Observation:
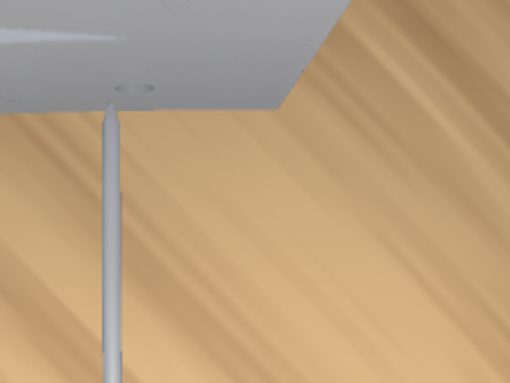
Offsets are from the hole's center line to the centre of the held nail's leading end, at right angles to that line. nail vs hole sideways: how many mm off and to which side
2.5 mm, left
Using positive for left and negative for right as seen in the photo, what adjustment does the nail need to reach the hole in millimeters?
-2.5 mm
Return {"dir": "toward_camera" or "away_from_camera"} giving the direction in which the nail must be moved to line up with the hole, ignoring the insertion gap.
{"dir": "away_from_camera"}
